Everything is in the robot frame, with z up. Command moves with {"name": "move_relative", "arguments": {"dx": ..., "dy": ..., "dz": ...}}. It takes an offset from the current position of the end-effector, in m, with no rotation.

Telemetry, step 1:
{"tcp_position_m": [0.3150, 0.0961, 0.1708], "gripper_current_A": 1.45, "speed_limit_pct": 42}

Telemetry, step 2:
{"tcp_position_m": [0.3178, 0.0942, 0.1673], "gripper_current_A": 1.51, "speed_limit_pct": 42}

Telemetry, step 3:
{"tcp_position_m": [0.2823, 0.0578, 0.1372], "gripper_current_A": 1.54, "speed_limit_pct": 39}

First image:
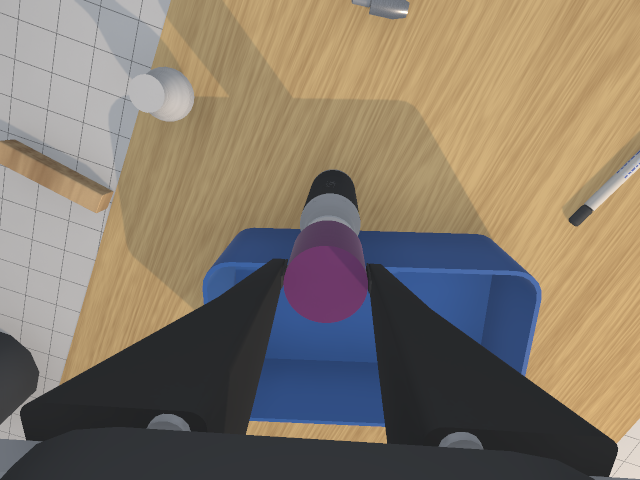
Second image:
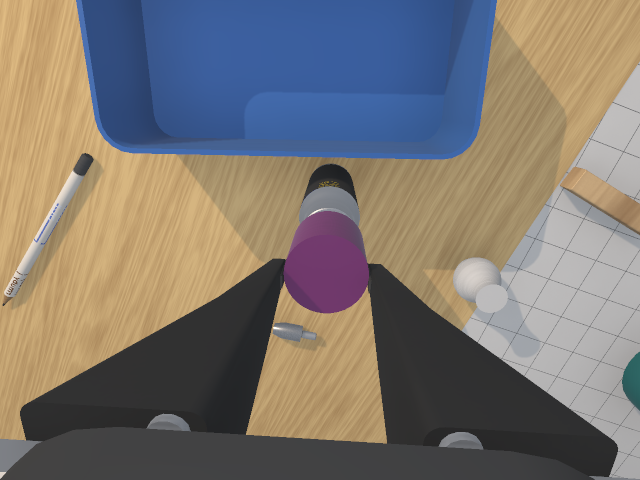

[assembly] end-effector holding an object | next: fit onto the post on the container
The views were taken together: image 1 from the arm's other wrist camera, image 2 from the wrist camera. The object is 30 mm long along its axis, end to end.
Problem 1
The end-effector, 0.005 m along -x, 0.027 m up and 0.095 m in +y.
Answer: {"name": "move_relative", "arguments": {"dx": -0.0050, "dy": 0.0950, "dz": 0.0270}}
